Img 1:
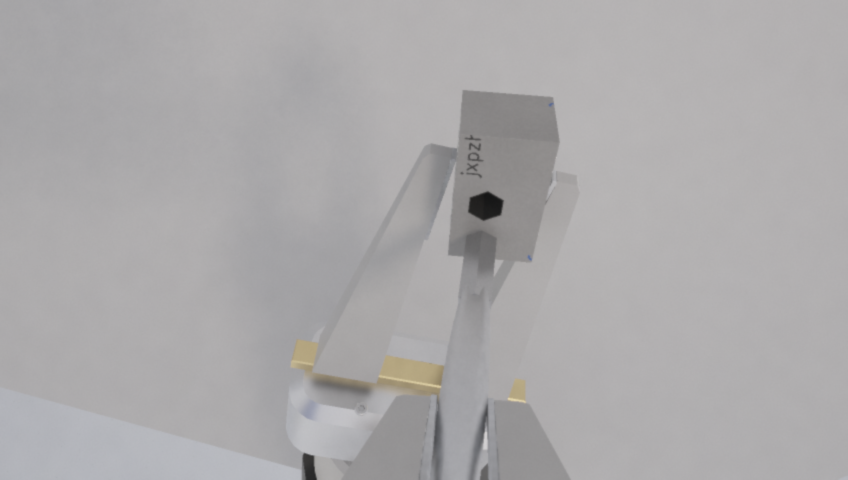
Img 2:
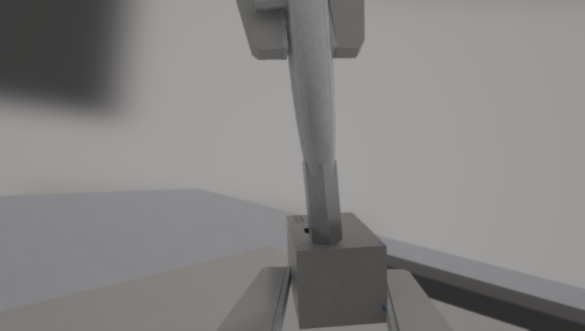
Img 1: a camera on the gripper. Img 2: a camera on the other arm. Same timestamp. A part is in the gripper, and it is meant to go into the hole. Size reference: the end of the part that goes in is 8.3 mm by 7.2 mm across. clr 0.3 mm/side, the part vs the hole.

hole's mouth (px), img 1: (485, 206)
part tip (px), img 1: (481, 242)
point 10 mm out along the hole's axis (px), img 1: (485, 236)
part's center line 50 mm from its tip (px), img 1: (459, 438)
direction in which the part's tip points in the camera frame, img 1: [0.15, -0.71, 0.68]
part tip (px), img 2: (325, 239)
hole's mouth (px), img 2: (318, 230)
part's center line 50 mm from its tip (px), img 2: (306, 22)
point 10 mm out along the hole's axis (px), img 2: (317, 192)
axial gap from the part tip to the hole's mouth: 0.5 mm
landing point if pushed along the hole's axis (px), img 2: (325, 241)
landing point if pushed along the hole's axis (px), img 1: (481, 240)

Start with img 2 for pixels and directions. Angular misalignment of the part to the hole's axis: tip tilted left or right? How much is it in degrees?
right, 3°

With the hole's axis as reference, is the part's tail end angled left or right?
left

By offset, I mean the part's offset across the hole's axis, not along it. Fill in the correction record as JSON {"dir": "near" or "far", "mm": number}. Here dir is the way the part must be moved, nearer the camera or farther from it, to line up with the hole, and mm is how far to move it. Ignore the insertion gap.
{"dir": "far", "mm": 10.6}

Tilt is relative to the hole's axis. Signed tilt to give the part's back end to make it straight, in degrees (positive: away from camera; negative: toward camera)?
+4°

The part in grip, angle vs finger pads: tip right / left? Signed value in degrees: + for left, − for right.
-4
